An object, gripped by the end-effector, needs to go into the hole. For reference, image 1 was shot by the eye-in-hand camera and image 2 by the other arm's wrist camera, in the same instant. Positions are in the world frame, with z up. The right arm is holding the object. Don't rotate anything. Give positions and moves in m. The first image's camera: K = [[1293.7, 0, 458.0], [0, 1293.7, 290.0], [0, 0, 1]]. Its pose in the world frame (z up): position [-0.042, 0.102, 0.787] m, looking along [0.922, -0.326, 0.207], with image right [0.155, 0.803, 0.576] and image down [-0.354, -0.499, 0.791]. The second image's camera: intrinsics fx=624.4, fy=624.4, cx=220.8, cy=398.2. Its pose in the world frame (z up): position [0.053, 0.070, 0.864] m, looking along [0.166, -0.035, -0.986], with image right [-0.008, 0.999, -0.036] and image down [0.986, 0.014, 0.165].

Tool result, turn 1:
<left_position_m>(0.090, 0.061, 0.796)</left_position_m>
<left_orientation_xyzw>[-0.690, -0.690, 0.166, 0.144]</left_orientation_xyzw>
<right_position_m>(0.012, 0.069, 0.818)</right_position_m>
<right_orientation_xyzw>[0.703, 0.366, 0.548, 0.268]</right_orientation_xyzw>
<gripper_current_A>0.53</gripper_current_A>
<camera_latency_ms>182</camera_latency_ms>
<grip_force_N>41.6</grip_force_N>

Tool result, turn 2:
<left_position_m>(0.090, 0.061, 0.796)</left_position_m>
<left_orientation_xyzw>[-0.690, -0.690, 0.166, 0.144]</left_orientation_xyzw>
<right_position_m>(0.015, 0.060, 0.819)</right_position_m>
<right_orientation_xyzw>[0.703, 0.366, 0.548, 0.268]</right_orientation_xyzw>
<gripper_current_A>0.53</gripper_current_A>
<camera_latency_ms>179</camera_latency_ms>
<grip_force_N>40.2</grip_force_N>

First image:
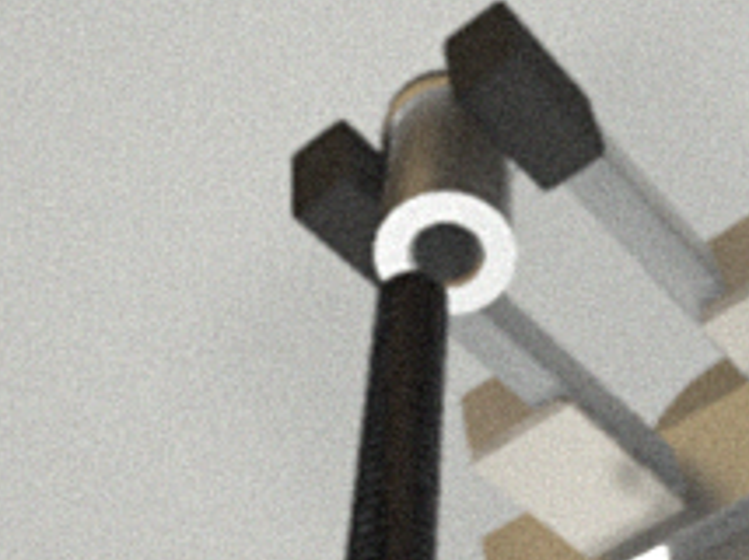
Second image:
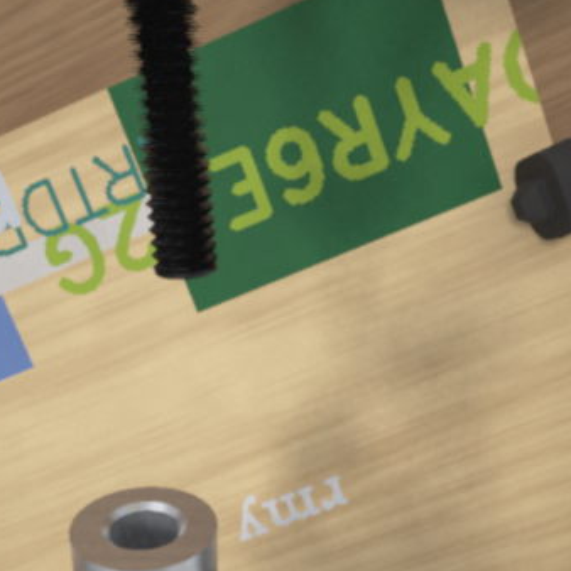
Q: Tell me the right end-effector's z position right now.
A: 0.819
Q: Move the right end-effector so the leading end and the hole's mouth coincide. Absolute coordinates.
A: (0.038, 0.056, 0.822)
